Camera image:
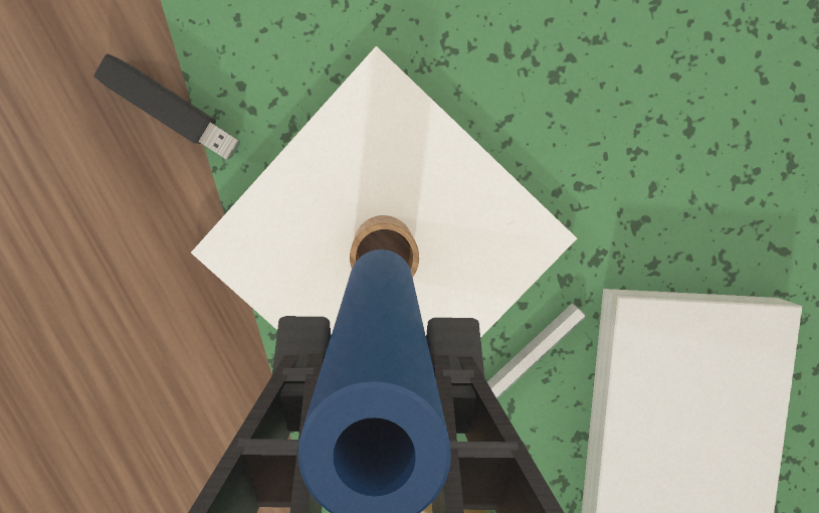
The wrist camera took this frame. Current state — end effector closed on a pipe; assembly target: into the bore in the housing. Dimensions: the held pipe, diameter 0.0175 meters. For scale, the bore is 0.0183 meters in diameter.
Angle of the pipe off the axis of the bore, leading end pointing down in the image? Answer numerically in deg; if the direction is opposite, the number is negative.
-1
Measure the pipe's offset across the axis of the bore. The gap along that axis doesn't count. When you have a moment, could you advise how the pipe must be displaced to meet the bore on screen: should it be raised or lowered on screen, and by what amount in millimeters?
Raised, 2.4 mm
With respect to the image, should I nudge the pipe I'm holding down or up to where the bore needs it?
up
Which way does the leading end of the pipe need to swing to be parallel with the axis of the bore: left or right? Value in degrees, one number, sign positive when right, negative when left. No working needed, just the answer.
-1
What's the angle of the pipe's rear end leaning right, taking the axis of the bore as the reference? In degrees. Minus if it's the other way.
-1
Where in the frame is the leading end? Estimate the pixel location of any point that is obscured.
(380, 280)
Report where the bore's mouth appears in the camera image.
(384, 257)
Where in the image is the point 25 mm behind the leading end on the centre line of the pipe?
(380, 298)
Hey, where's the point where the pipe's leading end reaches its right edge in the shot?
(412, 280)
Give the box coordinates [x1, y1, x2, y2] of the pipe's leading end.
[349, 249, 412, 311]
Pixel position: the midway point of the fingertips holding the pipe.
(378, 337)
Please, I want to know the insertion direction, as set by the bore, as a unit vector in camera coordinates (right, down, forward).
[0.01, -0.13, 0.99]
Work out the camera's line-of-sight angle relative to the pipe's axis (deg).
10
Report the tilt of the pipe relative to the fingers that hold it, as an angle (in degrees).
41
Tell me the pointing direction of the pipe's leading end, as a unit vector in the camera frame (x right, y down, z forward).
[0.02, -0.14, 0.99]
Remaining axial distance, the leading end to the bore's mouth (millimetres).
Hard to tell when looking along the axis: roughly 24 to 47 mm. A look from the side would help.
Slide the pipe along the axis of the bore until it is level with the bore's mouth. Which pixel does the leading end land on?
(380, 265)
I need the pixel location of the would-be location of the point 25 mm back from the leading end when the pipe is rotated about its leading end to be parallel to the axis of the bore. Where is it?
(381, 297)
